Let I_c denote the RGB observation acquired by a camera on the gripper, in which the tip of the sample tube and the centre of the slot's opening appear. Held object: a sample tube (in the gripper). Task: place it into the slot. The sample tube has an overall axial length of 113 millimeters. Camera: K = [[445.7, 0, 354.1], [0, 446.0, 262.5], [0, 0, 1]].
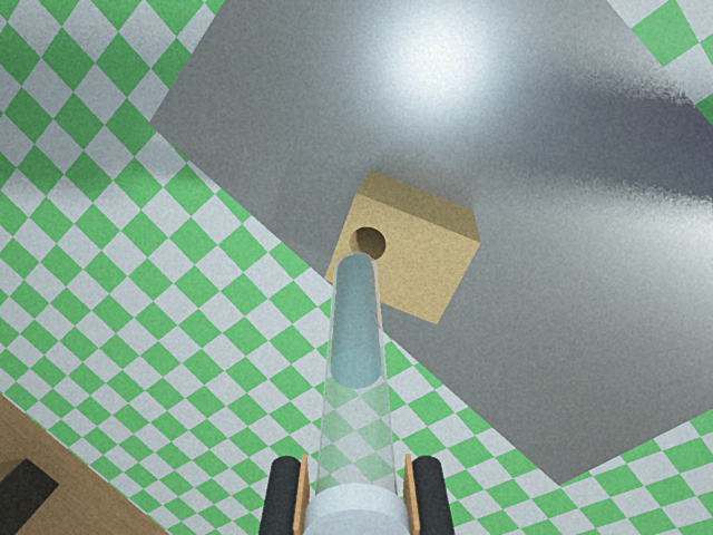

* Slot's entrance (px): (367,244)
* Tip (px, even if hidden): (355,268)
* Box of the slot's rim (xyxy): [349, 226, 386, 261]
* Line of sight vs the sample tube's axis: 29°
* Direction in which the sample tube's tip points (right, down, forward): [0.00, -0.47, 0.88]
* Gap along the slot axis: 48.9 mm
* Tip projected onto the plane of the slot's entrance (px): (371,229)
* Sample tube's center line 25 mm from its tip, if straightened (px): (344,297)
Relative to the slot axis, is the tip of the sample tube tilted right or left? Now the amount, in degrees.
10° left
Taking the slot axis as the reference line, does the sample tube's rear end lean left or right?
Right
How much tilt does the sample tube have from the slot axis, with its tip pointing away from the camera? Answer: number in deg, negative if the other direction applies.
0
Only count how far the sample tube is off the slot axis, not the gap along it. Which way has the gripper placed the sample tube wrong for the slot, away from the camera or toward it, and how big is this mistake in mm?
Toward the camera, 8.6 mm.
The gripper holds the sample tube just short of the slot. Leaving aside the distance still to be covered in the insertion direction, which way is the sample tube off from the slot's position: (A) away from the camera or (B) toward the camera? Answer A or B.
B
